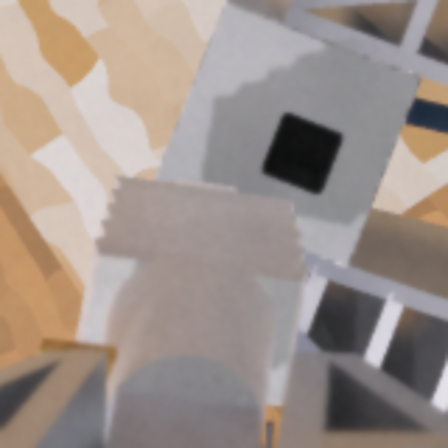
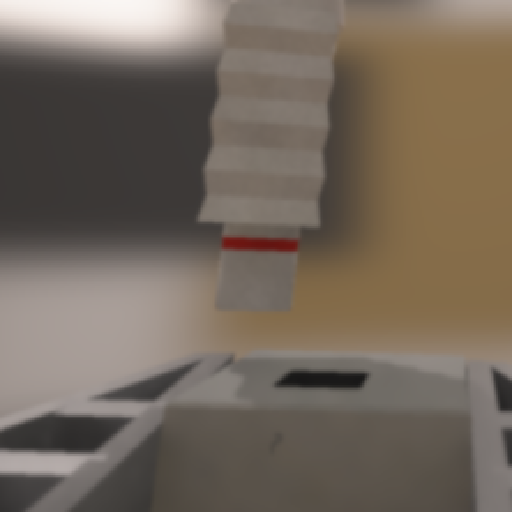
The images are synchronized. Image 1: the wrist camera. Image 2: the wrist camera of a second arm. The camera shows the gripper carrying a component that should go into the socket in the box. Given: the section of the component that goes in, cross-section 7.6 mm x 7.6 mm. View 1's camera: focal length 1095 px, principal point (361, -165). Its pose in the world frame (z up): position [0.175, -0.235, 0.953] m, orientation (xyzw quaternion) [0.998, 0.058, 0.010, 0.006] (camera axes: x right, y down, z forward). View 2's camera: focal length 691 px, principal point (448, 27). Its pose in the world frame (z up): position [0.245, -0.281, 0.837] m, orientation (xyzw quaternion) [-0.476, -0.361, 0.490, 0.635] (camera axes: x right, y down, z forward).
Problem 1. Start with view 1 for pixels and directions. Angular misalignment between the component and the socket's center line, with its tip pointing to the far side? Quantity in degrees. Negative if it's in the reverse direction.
1

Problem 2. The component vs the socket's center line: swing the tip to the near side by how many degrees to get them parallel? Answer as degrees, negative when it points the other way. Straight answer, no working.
1

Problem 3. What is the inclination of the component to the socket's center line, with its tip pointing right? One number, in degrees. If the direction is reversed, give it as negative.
-5

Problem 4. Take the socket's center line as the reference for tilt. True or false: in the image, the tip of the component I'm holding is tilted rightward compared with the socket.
False

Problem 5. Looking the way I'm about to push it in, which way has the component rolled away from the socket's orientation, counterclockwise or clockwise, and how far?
Counterclockwise, 12°.

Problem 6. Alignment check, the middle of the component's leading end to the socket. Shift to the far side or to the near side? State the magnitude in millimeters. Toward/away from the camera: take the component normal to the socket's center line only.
near side, 7.6 mm

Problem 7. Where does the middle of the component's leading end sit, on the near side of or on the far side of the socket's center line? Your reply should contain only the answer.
far side

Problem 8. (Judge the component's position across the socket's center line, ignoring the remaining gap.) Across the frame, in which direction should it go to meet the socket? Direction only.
right
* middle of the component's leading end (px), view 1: (199, 215)
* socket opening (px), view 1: (302, 153)
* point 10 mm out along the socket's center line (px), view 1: (300, 178)
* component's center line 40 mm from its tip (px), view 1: (186, 384)
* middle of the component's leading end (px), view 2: (255, 304)
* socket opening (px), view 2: (323, 379)
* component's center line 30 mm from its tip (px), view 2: (286, 27)
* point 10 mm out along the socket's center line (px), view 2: (331, 263)
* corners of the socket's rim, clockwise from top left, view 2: (270, 387), (290, 369), (370, 372), (360, 389)
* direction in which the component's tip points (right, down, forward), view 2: [-0.06, 0.98, -0.21]
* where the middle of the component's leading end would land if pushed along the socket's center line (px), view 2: (249, 359)
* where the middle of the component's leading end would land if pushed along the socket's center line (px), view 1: (204, 200)

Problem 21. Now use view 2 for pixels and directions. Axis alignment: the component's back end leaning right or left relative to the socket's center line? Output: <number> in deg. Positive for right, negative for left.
1

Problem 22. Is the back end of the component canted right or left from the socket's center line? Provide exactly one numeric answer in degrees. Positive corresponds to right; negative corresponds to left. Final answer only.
1
